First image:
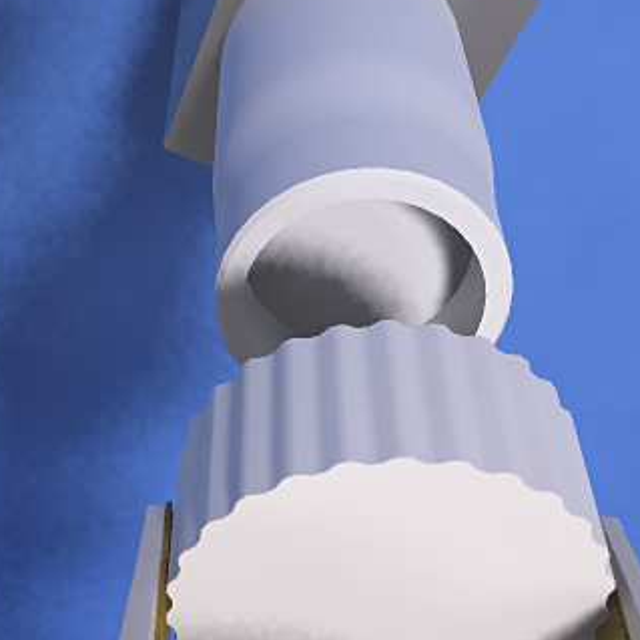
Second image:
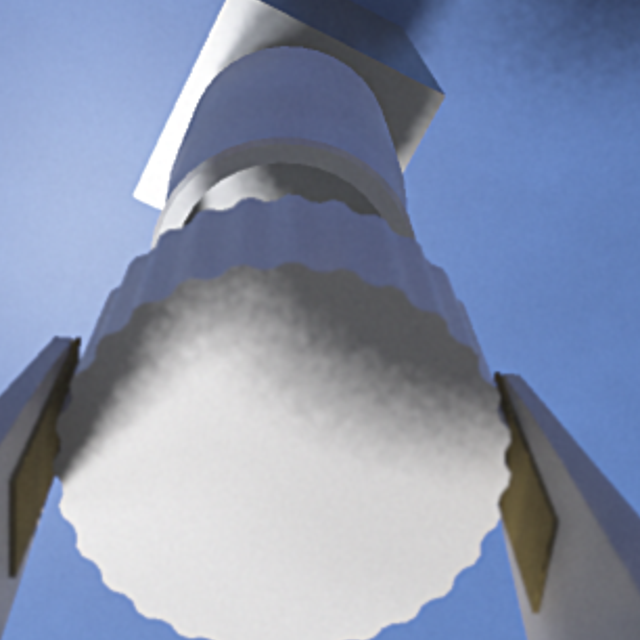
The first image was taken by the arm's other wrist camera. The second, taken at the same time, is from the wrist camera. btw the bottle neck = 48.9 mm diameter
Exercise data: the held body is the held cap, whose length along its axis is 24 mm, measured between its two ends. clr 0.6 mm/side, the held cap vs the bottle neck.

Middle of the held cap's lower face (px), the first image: [375, 482]
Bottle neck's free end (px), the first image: [362, 308]
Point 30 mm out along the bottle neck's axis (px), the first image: [374, 433]
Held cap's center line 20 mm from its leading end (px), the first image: [385, 594]
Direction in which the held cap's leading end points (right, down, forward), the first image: [0.00, -0.75, 0.66]
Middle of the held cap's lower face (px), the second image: [285, 377]
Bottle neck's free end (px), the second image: [284, 268]
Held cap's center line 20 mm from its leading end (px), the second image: [284, 456]
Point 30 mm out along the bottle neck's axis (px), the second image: [282, 345]
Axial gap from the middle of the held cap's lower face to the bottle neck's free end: 40.0 mm
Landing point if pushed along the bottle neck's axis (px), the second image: [287, 269]
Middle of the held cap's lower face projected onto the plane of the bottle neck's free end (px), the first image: [359, 308]
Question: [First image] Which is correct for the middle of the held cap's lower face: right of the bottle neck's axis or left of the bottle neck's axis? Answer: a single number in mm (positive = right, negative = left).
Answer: -0.5
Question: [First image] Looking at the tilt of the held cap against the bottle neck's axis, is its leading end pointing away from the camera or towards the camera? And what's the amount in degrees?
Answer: 0°
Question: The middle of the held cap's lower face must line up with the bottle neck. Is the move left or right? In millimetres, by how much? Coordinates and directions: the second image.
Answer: Left, 0.5 mm
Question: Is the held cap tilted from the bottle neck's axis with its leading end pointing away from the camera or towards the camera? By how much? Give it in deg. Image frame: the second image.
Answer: 0°
